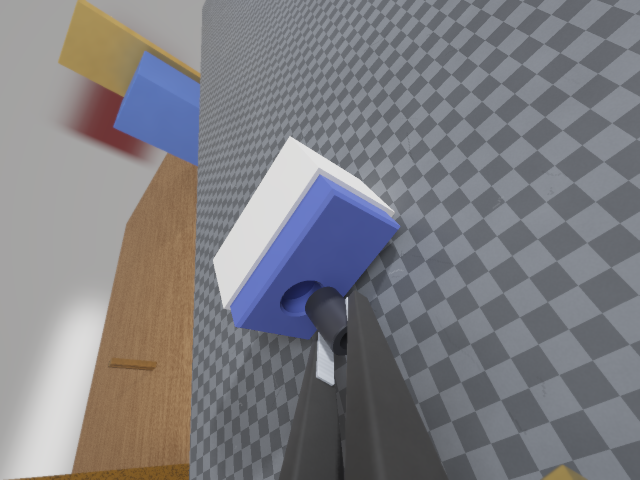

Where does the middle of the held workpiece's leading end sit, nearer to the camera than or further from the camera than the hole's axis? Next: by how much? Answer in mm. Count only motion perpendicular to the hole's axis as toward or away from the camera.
5.4 mm further

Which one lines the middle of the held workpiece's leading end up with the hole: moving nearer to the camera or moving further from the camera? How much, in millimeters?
5.4 mm nearer

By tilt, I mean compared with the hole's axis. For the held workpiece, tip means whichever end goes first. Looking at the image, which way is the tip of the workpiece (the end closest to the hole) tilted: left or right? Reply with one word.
left

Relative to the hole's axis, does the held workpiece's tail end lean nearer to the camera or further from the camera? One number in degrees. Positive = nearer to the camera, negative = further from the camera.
+4.6
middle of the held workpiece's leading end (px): [322, 303]
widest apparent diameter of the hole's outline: 44 px
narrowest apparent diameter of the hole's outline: 29 px
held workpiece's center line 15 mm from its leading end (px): [338, 322]
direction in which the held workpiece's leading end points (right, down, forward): [-0.46, -0.44, 0.78]
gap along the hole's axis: 3.1 mm
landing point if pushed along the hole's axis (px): [320, 298]
